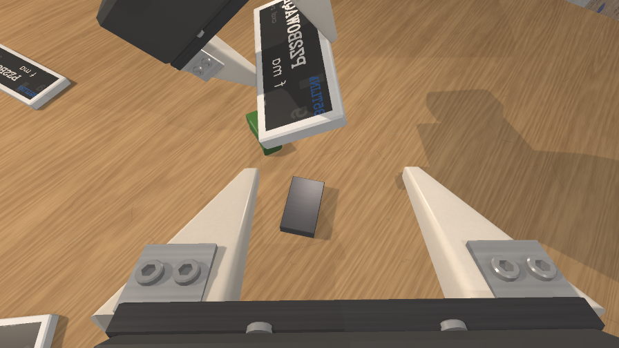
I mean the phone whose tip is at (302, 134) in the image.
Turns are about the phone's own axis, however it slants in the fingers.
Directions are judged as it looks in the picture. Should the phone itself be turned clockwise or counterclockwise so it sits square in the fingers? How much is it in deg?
Counterclockwise, 19°
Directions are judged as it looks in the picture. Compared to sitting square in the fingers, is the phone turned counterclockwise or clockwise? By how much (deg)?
Clockwise, 19°
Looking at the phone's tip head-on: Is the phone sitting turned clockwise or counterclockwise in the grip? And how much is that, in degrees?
Clockwise, 19°
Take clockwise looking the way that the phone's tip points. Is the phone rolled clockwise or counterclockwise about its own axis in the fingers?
Counterclockwise
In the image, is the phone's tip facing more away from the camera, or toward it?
Toward
